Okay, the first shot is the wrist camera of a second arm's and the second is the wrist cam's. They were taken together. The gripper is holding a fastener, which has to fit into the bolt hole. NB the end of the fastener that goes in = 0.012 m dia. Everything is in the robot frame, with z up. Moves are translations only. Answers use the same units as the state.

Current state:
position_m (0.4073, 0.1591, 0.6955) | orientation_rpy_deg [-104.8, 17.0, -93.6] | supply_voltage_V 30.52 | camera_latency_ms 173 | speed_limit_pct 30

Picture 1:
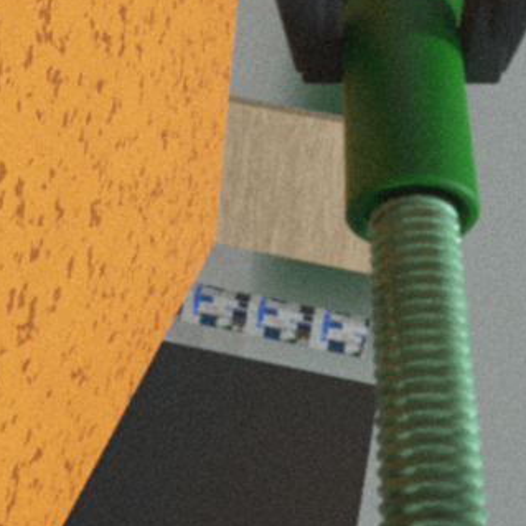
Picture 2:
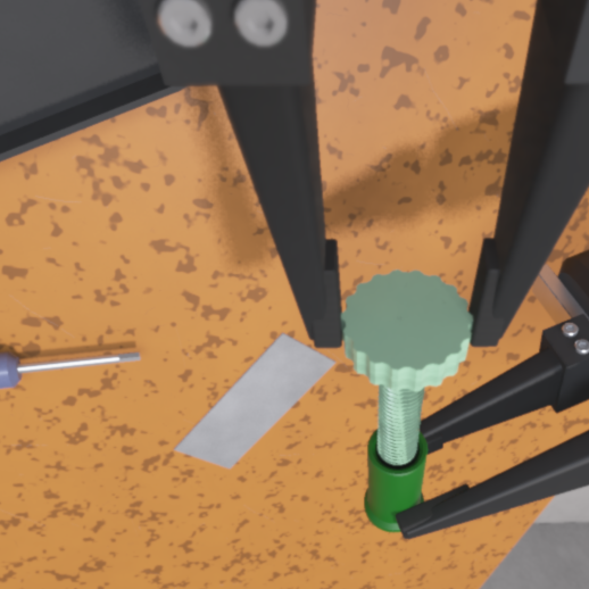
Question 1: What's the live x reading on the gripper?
0.4073 m
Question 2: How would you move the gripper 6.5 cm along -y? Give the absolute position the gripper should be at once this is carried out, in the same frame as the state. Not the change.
(0.4073, 0.0941, 0.6955)
